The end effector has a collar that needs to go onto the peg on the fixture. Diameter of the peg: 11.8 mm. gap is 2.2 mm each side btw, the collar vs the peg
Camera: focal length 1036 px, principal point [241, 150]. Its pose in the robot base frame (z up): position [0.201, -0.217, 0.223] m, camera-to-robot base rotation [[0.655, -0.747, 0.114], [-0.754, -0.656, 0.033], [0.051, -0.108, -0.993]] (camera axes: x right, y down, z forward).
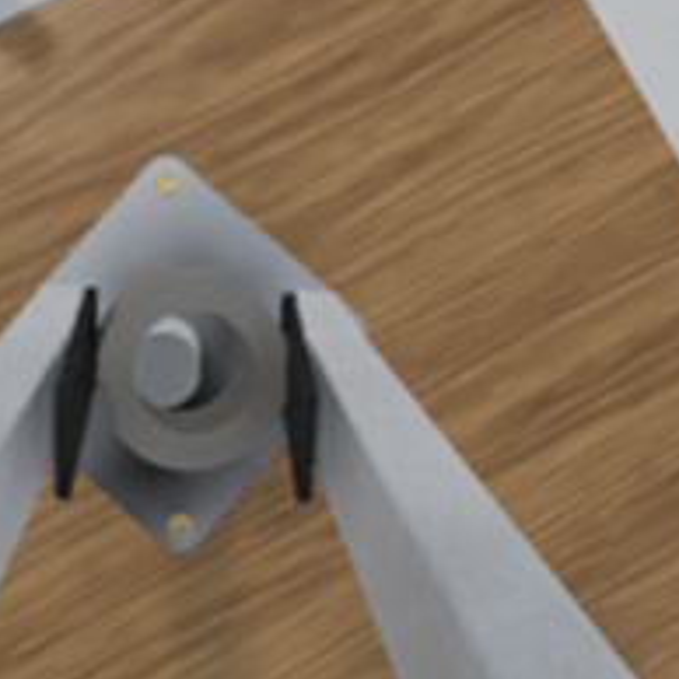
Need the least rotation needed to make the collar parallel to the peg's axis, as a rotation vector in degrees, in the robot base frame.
[-8, -2, 0]

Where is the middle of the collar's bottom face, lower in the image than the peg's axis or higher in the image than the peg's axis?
higher

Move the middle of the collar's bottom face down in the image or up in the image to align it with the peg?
down

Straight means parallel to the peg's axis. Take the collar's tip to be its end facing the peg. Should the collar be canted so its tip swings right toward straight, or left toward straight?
Right

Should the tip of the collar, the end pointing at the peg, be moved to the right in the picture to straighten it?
Yes

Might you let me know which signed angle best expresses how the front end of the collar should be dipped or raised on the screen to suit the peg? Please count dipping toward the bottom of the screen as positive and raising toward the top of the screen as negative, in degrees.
+4°

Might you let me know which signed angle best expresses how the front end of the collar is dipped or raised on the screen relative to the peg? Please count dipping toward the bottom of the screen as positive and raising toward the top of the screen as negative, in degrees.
-4°

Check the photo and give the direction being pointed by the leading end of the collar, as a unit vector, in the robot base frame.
[-0.04, 0.13, -0.99]

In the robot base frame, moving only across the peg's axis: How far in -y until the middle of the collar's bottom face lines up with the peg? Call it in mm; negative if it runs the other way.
-0.1

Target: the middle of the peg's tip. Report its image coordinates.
[163, 369]

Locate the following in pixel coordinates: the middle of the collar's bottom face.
[182, 355]

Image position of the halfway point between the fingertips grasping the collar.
[188, 334]

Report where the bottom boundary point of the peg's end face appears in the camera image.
[162, 407]

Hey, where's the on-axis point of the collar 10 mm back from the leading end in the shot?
[190, 366]

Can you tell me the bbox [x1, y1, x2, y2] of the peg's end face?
[125, 331, 200, 407]

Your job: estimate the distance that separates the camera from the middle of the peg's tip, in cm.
16.8 cm

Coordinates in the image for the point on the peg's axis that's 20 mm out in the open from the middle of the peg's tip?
[159, 384]

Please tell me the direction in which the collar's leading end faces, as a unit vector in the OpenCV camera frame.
[-0.17, 0.05, 0.98]

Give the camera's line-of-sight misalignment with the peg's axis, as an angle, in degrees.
6

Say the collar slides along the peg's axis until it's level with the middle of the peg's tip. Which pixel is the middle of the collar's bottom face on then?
[182, 347]
